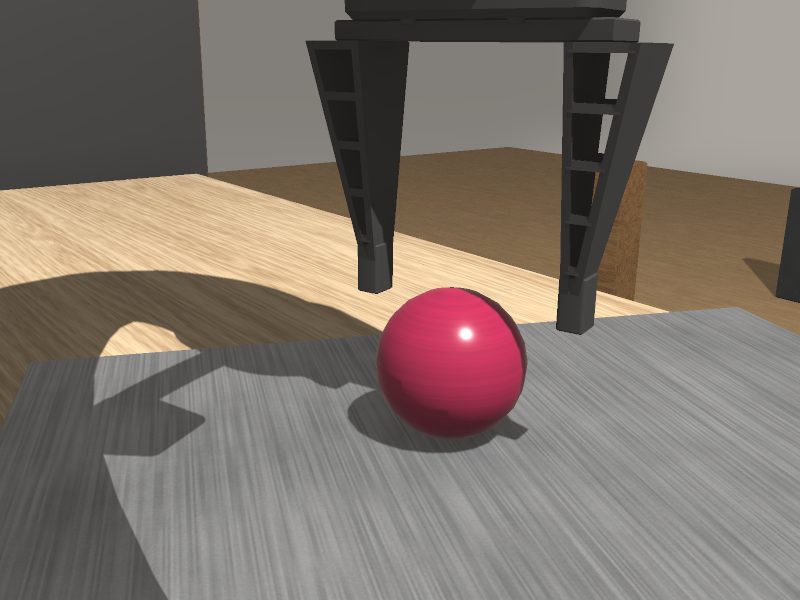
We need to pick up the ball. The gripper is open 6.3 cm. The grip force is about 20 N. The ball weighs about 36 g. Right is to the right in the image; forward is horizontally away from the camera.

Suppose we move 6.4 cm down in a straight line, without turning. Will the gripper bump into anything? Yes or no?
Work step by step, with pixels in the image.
Path of the gripper's tip: [467, 307] to [461, 487]
Height above the table: 4.3 cm to -2.1 cm
After 4.3 cm, a finger hits the table at [389, 403].
Answer: Yes
